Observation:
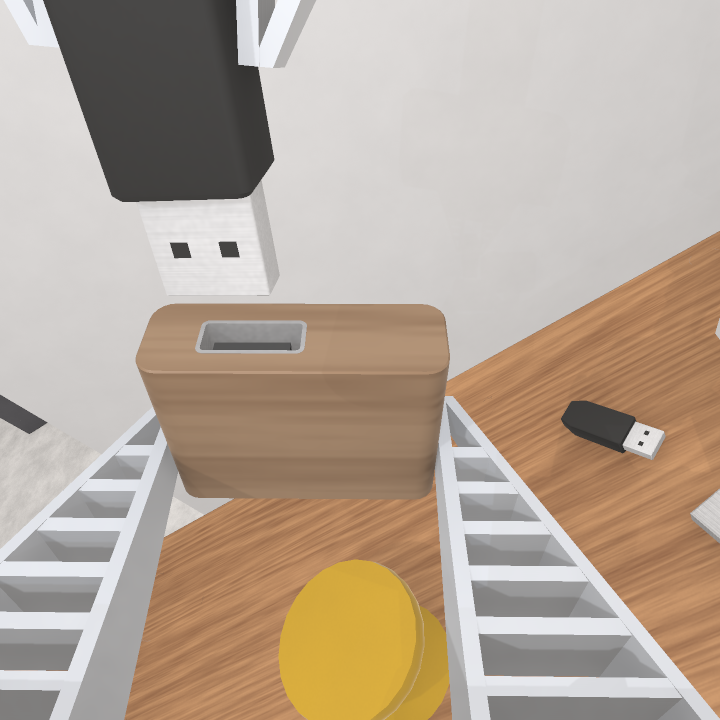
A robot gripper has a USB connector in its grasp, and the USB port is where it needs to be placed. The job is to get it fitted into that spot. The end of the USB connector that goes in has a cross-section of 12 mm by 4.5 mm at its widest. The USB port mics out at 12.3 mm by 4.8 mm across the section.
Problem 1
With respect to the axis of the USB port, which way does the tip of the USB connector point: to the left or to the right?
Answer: right
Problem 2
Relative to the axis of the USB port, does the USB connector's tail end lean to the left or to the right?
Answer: left
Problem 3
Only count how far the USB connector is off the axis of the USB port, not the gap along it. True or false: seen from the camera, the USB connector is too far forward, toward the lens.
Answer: True
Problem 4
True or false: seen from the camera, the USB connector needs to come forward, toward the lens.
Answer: False
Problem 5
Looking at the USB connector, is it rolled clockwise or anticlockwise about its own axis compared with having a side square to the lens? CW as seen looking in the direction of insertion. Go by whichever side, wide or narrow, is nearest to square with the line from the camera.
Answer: clockwise
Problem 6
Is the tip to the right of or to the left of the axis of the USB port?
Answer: left
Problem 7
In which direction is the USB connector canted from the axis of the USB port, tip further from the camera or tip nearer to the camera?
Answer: nearer
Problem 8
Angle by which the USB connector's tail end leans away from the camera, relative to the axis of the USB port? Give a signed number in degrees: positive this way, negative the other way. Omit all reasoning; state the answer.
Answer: 9
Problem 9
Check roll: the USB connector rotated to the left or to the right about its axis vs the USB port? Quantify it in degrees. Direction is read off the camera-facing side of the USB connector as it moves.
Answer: left, 7°
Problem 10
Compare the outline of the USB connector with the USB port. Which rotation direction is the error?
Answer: Clockwise
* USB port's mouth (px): (252, 336)
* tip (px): (224, 286)
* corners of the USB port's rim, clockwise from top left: (206, 323), (302, 323), (299, 350), (199, 350)
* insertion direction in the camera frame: [0.01, 0.69, 0.72]
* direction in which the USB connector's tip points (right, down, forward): [0.09, 0.79, 0.61]
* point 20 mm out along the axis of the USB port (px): (225, 193)
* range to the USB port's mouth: 7.8 cm
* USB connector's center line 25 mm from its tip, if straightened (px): (172, 48)
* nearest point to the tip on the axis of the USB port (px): (240, 275)
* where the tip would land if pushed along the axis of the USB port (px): (237, 347)
